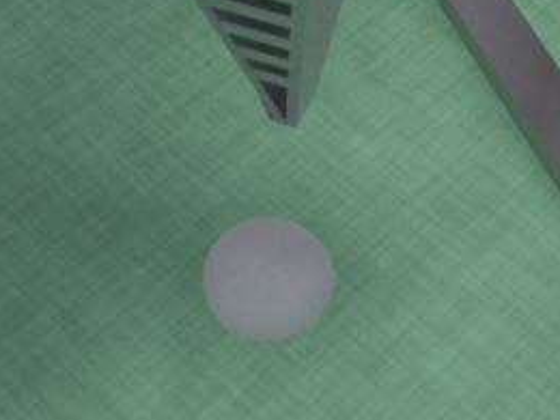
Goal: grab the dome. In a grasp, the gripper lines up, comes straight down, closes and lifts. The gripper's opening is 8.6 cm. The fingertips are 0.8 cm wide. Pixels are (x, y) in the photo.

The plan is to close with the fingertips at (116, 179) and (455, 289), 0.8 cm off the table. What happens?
It slips out of the fingers as they lift.
